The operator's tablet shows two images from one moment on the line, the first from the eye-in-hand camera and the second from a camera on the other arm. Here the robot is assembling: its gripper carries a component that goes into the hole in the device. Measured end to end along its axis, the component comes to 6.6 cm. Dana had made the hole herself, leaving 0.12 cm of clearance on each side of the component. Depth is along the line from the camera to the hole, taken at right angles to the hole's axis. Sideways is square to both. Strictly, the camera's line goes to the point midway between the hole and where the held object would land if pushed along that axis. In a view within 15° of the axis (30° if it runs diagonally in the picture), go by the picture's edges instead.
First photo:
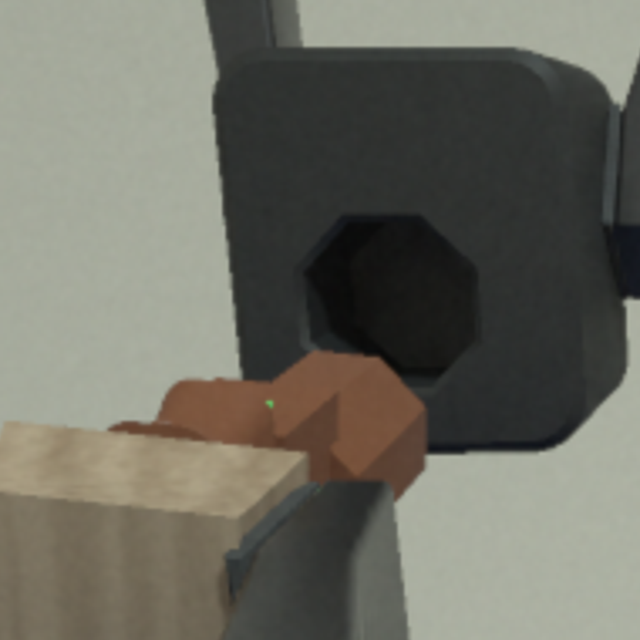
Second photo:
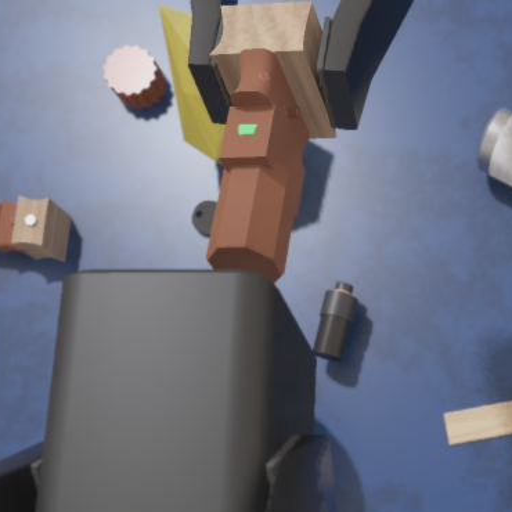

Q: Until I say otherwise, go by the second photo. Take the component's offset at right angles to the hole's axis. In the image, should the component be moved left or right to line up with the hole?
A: Left
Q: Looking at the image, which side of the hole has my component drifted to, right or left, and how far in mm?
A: Right, 3.8 mm
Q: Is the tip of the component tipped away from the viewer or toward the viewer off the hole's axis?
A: Toward
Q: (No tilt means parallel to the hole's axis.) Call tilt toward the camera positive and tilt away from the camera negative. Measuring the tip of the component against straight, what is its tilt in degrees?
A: +6°
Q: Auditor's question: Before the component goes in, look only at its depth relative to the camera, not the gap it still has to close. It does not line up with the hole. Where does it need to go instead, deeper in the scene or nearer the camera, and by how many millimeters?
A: Nearer the camera, 9.9 mm
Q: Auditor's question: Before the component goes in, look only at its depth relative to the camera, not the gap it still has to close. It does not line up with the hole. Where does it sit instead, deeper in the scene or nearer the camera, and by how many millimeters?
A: Deeper in the scene, 9.9 mm
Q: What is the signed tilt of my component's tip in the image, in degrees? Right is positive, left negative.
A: -6°
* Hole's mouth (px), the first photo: [388, 306]
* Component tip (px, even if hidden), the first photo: [349, 427]
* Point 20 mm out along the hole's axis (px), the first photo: [344, 321]
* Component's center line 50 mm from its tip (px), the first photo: [165, 599]
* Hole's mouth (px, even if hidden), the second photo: [222, 331]
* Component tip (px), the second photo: [244, 268]
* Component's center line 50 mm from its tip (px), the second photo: [276, 98]
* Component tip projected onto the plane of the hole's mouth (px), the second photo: [239, 351]
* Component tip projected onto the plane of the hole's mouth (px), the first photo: [393, 403]
